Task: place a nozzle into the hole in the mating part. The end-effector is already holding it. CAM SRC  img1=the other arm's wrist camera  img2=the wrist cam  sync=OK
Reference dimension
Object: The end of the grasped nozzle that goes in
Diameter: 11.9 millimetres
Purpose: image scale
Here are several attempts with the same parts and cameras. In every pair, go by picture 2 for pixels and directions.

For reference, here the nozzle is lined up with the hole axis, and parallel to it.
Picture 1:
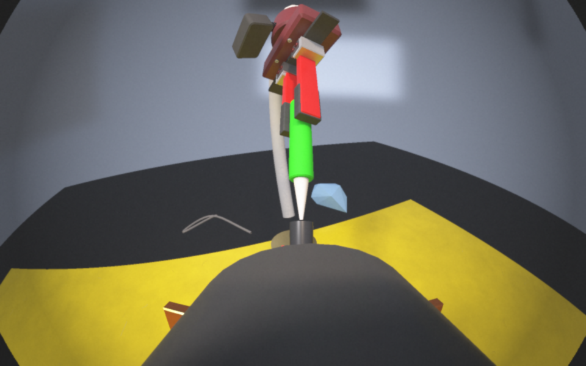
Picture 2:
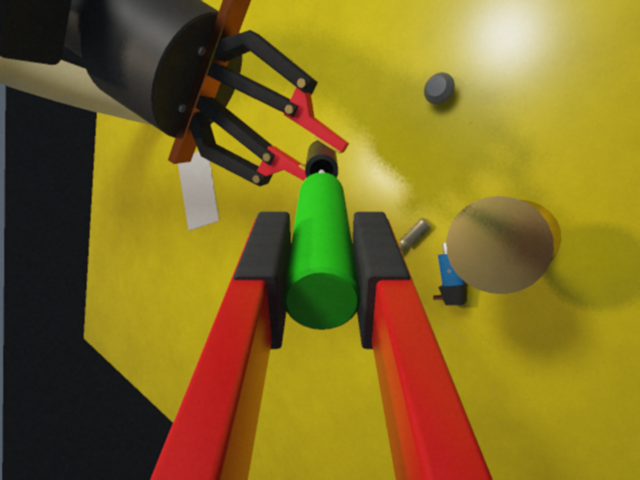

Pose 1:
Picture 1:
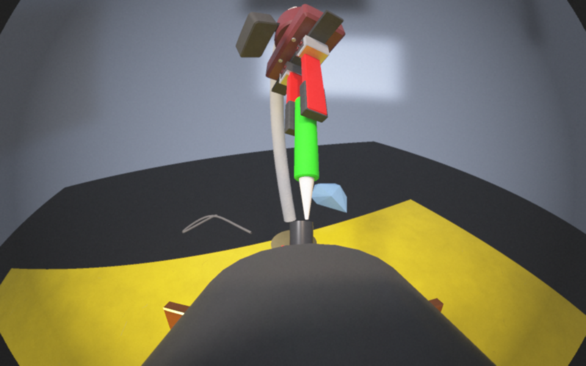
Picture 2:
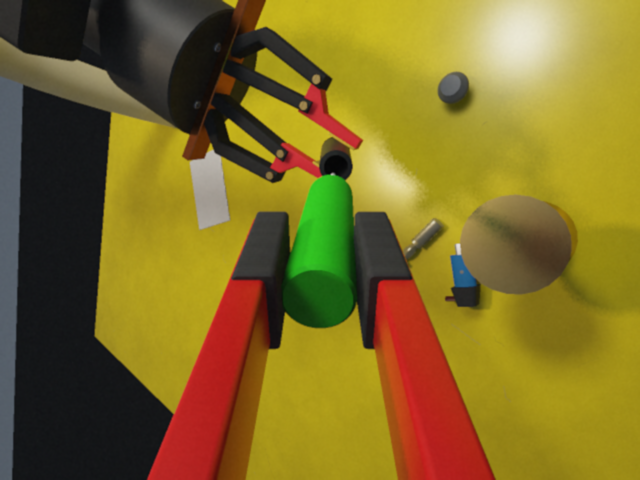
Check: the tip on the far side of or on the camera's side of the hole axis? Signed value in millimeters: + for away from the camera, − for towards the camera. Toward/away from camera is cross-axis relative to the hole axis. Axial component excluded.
3.7
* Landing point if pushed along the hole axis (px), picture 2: (333, 174)
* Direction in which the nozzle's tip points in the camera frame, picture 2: [0.06, -0.44, 0.89]

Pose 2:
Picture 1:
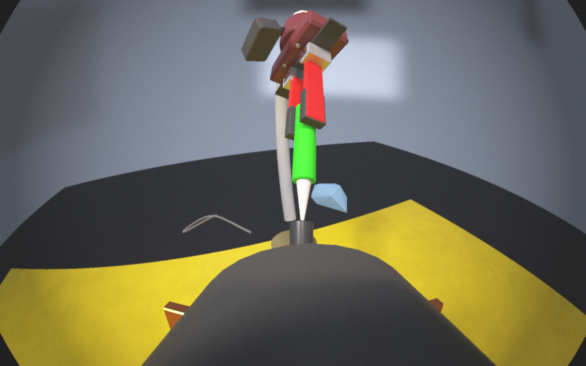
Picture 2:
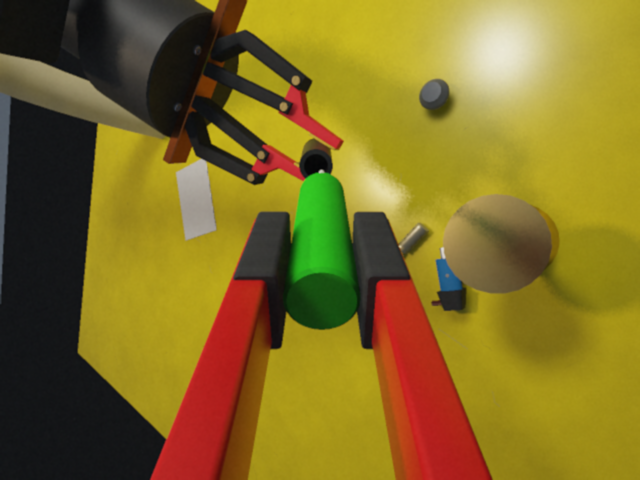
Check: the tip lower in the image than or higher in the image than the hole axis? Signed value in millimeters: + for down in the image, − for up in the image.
2.6
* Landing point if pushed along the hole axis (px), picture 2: (321, 171)
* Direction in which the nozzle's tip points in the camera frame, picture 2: [0.00, -0.46, 0.89]

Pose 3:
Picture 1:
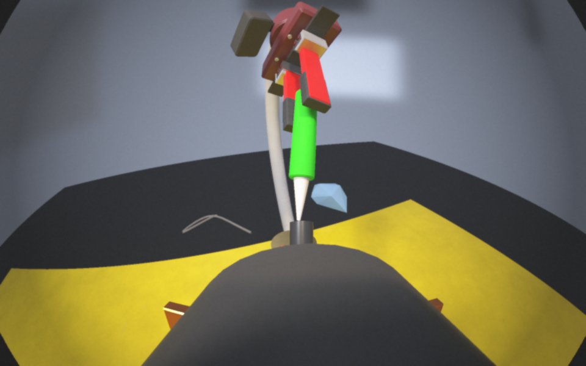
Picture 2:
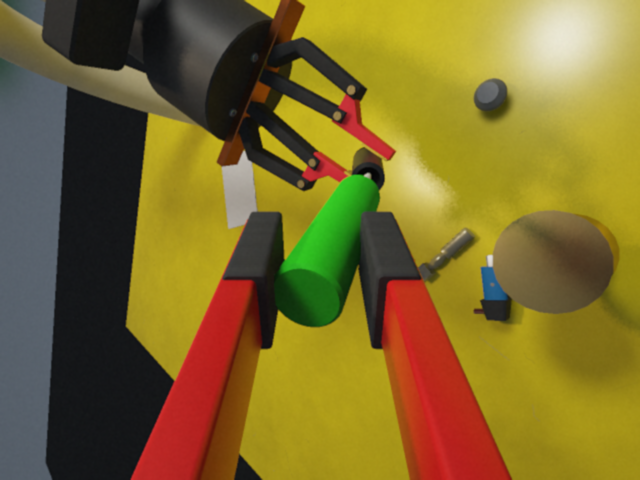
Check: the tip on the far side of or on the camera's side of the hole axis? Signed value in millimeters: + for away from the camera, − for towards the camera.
-2.2
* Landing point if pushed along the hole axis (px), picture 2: (368, 174)
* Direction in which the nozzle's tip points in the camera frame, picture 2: [0.26, -0.44, 0.86]

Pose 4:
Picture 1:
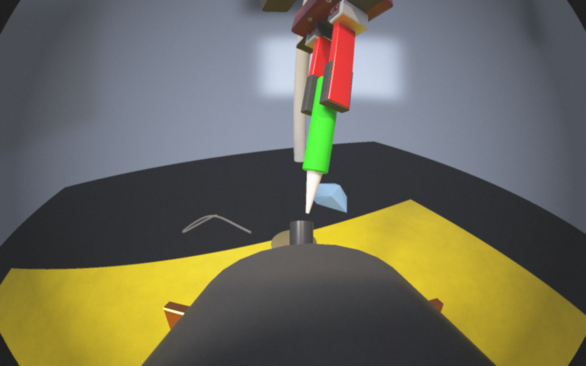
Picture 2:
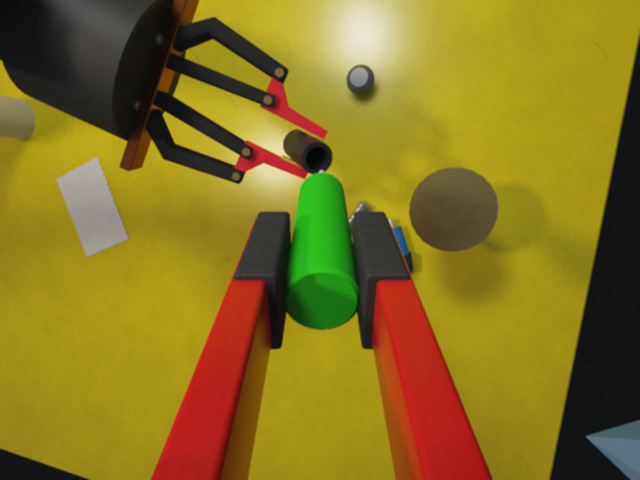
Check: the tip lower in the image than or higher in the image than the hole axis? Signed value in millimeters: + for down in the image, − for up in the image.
5.1
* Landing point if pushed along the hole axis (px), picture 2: (316, 168)
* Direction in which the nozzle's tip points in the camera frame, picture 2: [0.00, -0.46, 0.89]

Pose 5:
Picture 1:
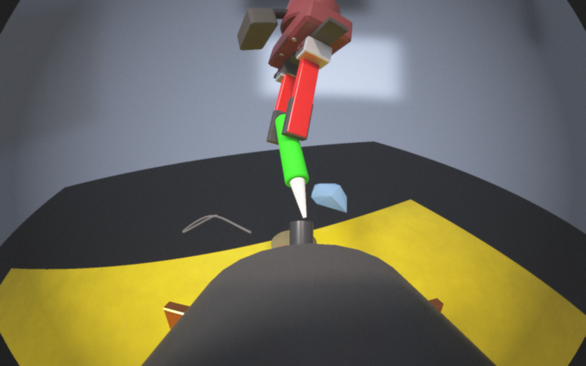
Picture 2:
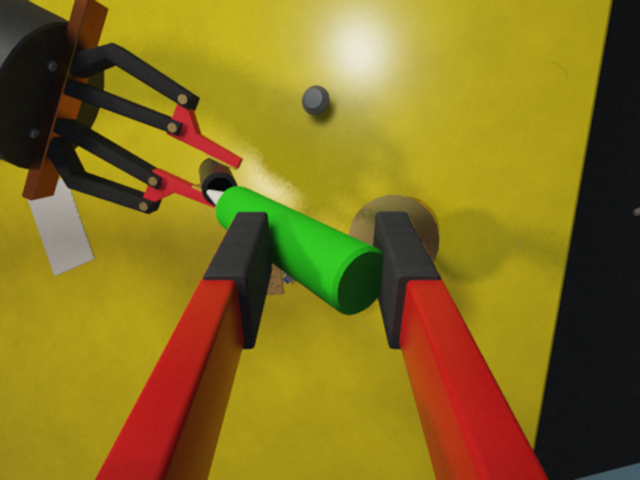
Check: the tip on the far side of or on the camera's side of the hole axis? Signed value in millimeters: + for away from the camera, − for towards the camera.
-0.8
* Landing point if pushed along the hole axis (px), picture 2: (208, 190)
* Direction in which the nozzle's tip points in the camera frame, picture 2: [-0.60, -0.31, 0.74]
